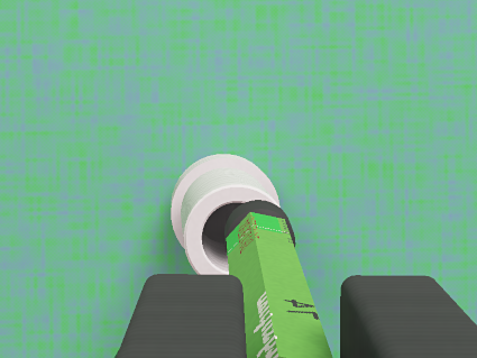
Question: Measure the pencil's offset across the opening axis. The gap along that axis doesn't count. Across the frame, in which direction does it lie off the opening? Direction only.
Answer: right

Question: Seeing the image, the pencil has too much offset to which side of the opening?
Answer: The right

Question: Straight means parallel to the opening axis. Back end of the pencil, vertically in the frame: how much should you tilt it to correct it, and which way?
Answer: 4.2°, up

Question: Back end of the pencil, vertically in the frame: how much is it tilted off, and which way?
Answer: 4.2°, down

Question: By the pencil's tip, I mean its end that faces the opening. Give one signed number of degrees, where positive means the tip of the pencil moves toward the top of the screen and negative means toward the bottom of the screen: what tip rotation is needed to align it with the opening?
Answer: -4.2

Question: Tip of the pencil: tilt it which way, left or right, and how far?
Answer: 2.5° to the left

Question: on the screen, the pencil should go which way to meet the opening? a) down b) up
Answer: a

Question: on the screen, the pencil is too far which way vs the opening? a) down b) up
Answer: b

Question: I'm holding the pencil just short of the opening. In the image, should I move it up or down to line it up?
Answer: down
